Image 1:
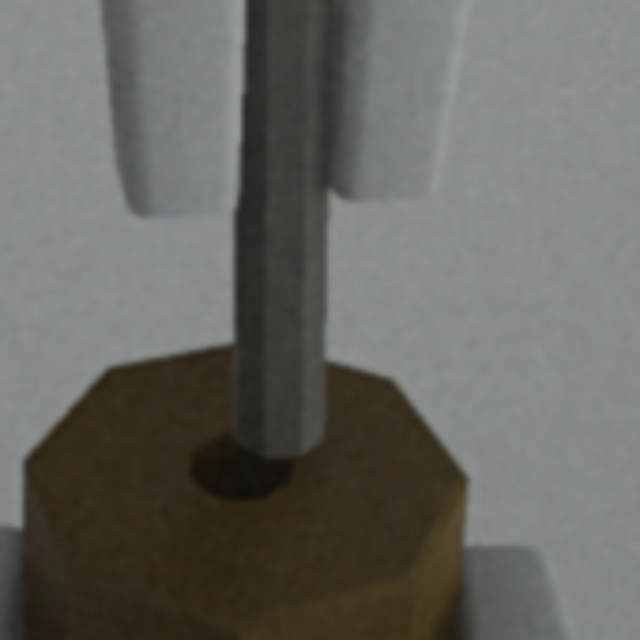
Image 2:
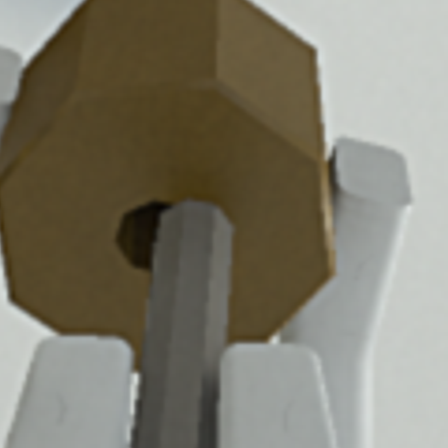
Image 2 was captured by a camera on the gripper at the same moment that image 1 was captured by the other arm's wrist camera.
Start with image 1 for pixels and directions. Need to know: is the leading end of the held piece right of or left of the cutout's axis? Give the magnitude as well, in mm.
2.7 mm right
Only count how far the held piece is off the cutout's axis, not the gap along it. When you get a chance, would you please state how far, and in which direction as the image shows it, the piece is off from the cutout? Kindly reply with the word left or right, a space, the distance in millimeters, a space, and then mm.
right 2.7 mm
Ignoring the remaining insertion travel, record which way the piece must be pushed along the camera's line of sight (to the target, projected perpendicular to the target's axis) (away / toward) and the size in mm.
Toward, 2.5 mm
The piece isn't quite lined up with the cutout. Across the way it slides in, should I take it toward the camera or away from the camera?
toward
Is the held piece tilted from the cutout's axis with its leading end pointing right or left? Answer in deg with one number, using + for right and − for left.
2
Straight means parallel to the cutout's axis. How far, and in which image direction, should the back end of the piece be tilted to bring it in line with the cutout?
2° to the right
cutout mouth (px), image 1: x=240, y=466
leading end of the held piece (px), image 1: x=278, y=429
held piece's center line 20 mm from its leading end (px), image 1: x=281, y=190
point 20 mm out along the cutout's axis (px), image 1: x=251, y=225
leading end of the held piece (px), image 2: x=194, y=233
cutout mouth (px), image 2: x=158, y=237
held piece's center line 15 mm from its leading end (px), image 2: x=183, y=346
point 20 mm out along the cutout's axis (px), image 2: x=146, y=395
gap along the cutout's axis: 1.5 mm
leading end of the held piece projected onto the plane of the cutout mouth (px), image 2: x=194, y=222
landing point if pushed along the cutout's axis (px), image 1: x=277, y=446
